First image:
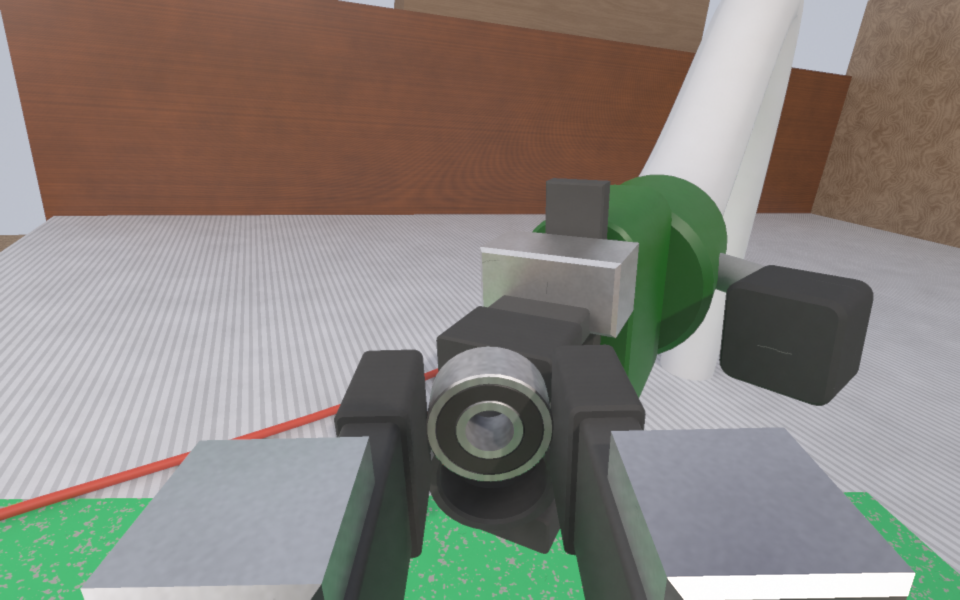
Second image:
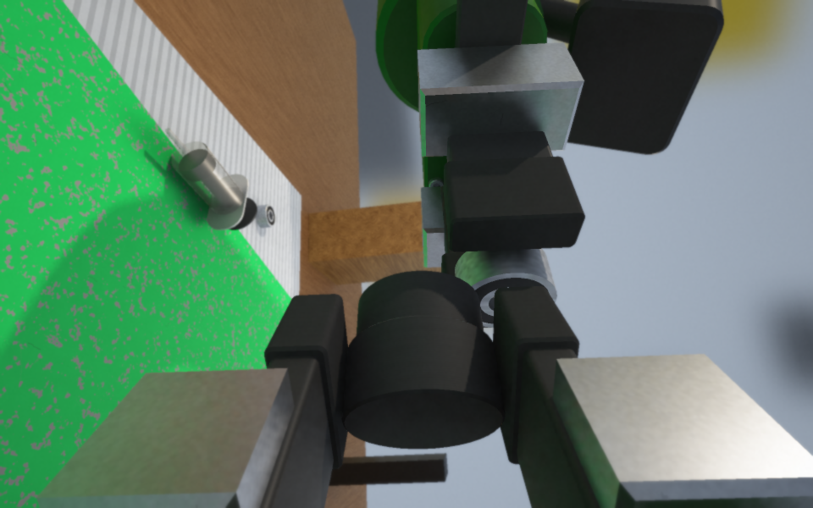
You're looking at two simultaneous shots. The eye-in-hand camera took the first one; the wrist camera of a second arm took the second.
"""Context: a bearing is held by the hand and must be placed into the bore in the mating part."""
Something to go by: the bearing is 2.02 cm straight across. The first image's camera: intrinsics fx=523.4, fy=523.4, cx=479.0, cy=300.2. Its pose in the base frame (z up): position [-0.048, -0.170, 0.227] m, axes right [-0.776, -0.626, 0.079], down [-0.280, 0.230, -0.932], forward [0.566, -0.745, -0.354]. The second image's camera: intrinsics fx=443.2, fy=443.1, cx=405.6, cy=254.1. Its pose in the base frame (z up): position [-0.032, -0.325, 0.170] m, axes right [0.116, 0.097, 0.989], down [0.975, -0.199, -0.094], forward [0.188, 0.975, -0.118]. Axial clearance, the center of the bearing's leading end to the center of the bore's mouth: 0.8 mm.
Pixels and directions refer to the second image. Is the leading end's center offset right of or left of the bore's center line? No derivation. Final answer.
right
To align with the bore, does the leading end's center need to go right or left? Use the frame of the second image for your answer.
left
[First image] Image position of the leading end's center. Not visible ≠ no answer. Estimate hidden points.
[488, 398]
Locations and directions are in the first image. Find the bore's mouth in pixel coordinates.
[493, 480]
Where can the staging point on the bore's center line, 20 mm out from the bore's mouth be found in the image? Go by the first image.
[496, 570]
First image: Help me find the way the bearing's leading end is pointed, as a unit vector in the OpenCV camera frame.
[0.00, -0.37, 0.93]
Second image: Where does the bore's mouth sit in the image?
[418, 307]
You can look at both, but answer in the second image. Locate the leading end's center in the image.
[507, 302]
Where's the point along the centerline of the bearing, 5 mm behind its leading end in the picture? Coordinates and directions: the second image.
[503, 283]
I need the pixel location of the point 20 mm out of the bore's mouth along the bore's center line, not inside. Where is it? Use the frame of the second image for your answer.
[415, 236]
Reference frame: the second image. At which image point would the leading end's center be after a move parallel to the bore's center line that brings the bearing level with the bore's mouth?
[507, 305]
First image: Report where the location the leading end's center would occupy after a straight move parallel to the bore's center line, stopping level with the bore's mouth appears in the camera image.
[488, 396]
